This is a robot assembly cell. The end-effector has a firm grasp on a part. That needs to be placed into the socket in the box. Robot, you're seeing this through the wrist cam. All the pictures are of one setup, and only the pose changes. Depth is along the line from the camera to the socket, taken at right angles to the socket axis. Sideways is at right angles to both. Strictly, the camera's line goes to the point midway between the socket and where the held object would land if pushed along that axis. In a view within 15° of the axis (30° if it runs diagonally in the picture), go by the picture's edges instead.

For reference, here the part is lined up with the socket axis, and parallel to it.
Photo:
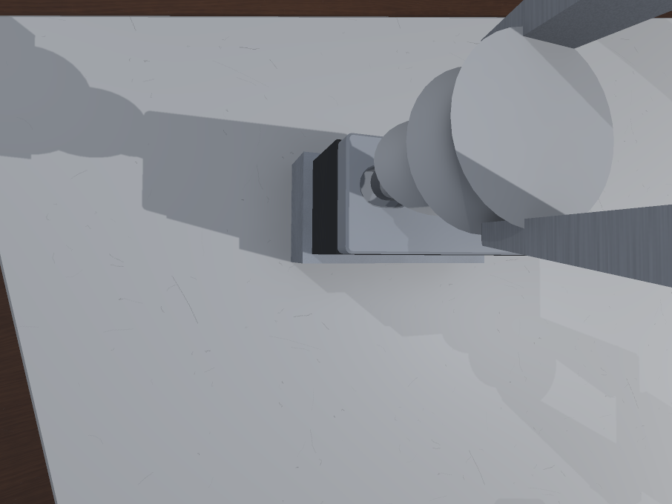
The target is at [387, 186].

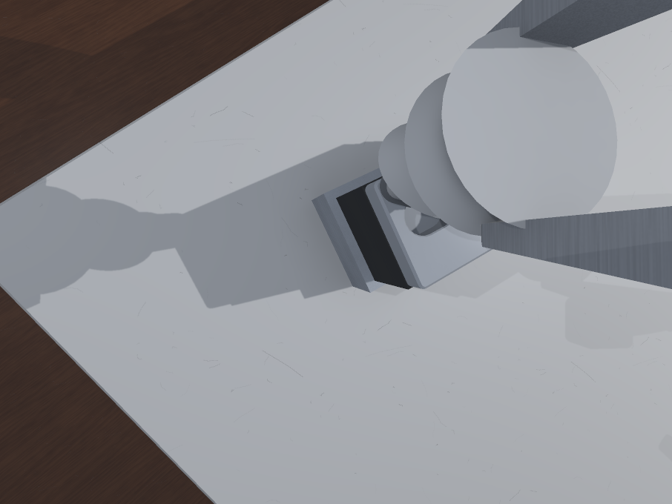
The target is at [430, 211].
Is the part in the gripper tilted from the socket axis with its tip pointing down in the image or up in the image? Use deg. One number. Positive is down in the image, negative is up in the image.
3
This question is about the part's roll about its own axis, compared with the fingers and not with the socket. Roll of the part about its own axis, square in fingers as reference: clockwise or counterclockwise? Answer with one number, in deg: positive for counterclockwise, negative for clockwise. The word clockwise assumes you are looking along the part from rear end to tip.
-12
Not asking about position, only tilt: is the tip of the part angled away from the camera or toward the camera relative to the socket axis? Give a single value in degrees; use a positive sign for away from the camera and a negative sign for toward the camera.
1
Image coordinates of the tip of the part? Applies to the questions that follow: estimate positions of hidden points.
[403, 189]

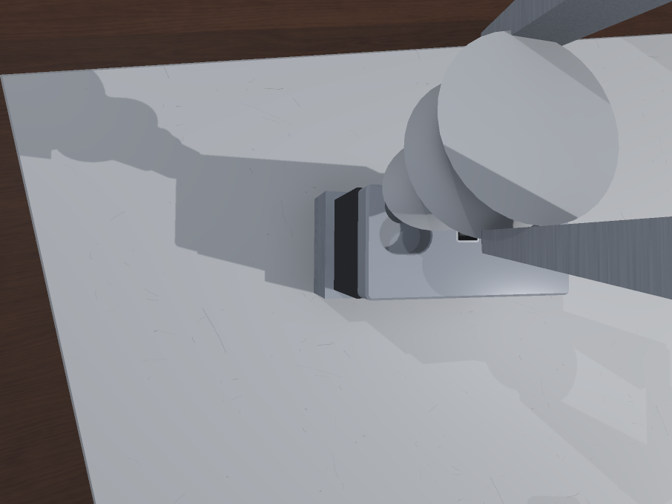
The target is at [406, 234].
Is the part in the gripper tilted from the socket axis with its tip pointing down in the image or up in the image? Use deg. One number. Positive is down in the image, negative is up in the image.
7
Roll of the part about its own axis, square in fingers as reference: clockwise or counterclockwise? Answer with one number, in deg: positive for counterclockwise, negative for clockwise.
20
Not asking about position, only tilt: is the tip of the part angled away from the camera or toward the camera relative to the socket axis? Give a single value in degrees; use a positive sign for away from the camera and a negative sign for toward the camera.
1
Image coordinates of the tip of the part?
[408, 204]

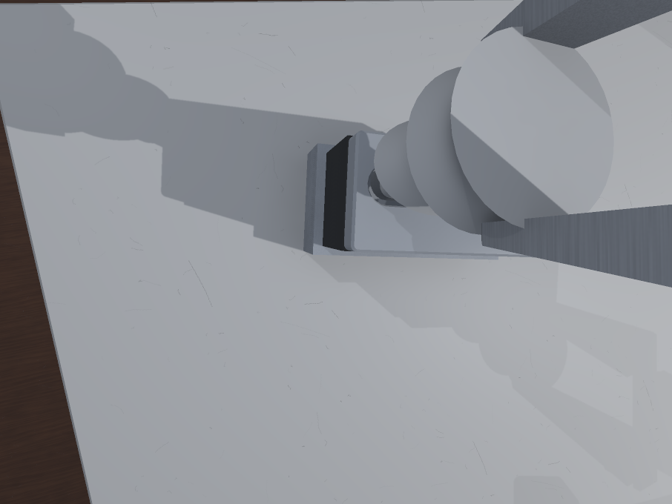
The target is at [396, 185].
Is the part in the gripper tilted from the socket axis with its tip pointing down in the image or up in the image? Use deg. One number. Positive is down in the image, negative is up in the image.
3
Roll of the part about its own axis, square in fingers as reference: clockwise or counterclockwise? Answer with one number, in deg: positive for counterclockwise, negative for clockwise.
0
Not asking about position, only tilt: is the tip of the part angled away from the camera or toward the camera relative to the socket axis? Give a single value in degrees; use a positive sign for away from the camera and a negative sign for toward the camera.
-5
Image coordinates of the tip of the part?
[393, 184]

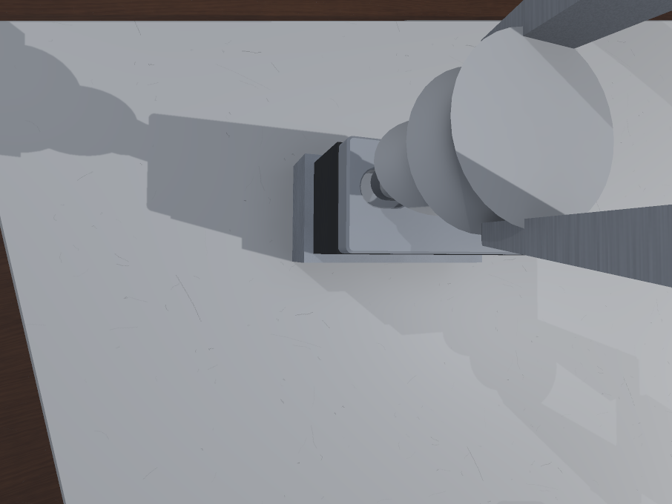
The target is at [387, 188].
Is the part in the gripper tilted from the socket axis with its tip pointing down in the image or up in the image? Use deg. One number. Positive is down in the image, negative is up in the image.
0
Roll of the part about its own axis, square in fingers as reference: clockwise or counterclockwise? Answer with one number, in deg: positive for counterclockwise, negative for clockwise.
0
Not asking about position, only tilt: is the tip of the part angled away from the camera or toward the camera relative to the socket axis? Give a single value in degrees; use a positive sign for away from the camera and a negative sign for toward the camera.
0
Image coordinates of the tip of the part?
[393, 184]

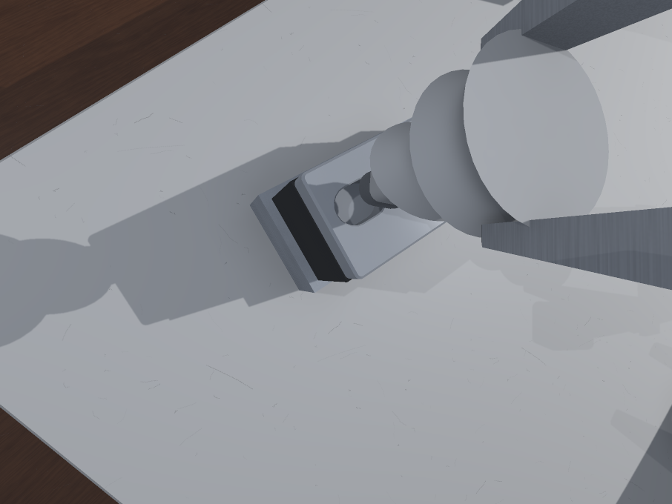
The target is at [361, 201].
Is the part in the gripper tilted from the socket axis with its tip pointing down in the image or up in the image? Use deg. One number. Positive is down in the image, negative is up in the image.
-1
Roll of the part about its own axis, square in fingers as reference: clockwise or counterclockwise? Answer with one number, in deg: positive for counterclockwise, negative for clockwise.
-5
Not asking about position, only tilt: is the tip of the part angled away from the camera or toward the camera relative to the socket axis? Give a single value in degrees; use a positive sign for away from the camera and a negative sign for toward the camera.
-2
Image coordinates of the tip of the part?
[381, 190]

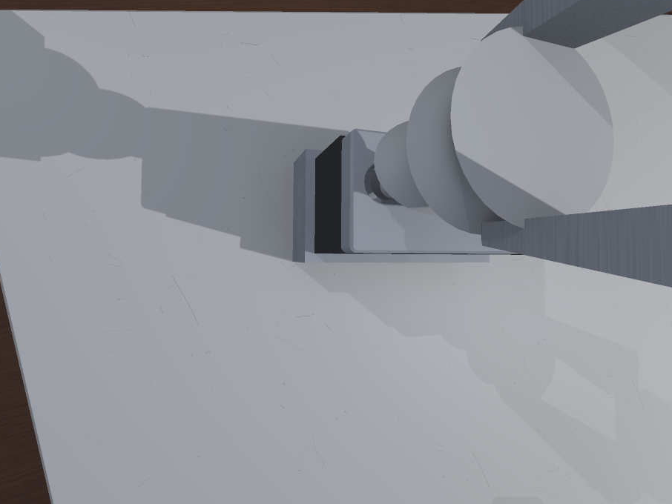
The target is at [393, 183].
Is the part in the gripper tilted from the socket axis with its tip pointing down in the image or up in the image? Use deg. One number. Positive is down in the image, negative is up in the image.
0
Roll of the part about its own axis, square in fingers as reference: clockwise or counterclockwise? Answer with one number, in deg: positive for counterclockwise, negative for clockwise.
0
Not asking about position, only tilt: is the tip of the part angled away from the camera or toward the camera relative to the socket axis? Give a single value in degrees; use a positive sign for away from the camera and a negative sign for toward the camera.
0
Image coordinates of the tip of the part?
[393, 184]

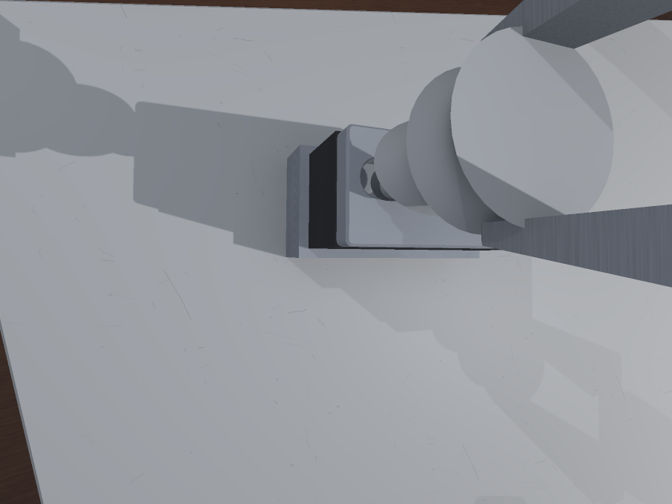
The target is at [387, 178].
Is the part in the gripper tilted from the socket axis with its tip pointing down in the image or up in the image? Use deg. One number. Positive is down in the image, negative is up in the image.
1
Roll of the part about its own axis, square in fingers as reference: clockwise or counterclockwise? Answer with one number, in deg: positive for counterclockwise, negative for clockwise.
0
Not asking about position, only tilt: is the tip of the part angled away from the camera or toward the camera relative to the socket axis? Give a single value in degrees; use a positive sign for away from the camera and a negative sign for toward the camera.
2
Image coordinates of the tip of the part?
[393, 184]
